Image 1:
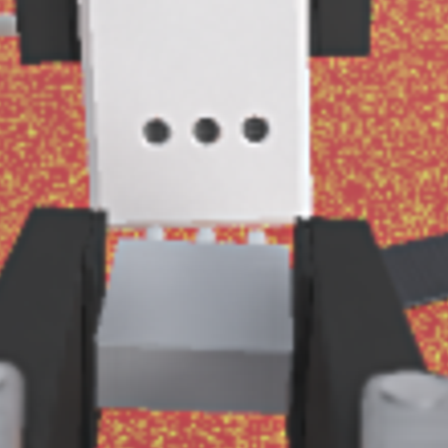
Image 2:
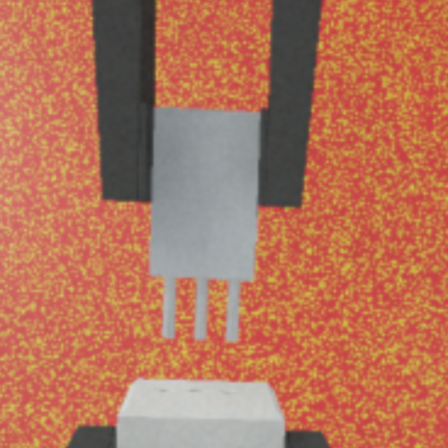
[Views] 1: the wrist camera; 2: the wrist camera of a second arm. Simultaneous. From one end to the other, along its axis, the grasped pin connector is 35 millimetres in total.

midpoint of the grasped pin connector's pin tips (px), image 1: (206, 236)
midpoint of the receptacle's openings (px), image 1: (205, 131)
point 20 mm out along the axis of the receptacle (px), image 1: (202, 192)
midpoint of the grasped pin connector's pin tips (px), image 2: (200, 338)
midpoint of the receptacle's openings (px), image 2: (197, 390)
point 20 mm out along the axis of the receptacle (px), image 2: (200, 258)
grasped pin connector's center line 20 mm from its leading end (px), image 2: (205, 212)
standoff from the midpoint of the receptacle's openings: 6.9 mm
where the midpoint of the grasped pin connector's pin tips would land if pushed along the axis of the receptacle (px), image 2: (198, 381)
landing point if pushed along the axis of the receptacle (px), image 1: (207, 214)
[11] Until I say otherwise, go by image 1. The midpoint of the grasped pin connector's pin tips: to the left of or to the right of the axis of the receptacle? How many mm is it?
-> 0.6 mm right
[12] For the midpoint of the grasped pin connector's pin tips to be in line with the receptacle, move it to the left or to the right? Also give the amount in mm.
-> 0.6 mm left
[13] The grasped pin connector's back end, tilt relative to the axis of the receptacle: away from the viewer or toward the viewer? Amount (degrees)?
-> 0°
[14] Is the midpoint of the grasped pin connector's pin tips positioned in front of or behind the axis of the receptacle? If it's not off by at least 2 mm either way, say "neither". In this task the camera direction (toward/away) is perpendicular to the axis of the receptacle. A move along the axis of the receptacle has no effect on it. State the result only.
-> behind
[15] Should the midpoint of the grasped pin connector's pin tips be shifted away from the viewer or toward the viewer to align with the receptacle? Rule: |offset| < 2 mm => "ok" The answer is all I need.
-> toward
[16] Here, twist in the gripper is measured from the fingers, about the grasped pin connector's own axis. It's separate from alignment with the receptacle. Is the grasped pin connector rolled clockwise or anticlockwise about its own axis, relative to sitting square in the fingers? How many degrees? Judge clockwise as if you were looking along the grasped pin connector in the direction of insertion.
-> 0°
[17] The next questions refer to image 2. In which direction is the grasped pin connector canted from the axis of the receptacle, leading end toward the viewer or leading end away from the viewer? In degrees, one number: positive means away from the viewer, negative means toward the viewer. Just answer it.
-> 0
